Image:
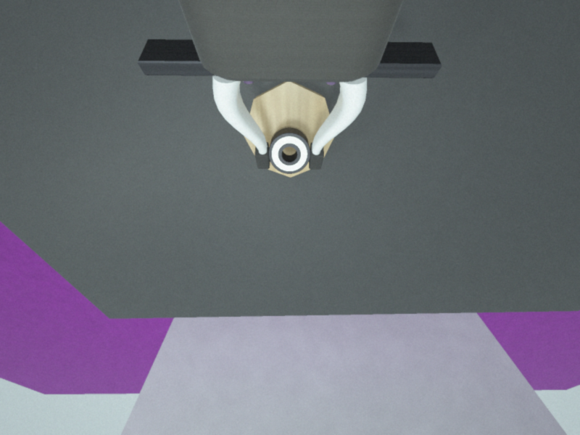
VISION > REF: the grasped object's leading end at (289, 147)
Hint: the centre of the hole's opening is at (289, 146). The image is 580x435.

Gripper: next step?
It's lined up and straight, so guide it straight in.
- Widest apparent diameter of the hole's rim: 39 px
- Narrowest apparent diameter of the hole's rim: 38 px
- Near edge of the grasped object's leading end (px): (289, 127)
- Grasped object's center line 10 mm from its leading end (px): (289, 152)
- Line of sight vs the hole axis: 17.9°
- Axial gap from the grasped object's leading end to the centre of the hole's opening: 4.4 mm
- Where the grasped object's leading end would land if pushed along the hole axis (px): (289, 146)
